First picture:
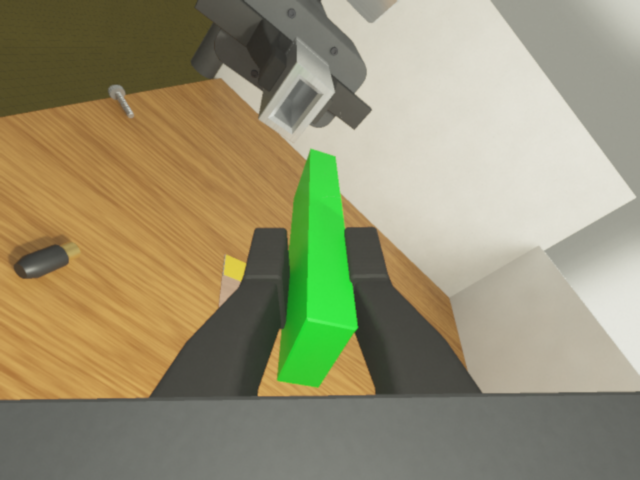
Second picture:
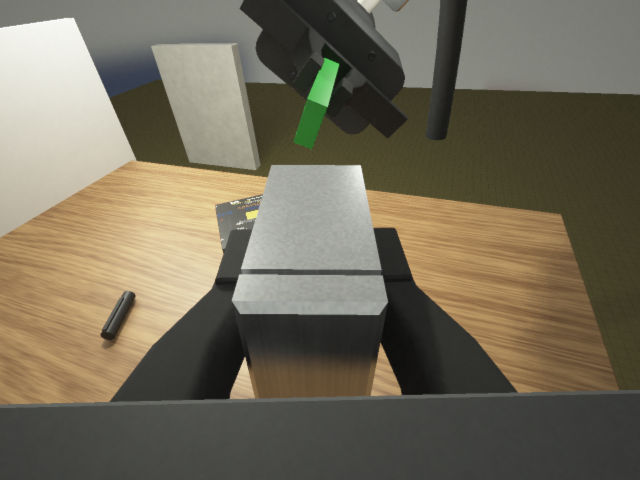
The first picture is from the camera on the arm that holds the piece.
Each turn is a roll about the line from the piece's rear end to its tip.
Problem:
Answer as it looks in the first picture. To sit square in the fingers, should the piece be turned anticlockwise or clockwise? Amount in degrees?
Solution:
Anticlockwise, 19°
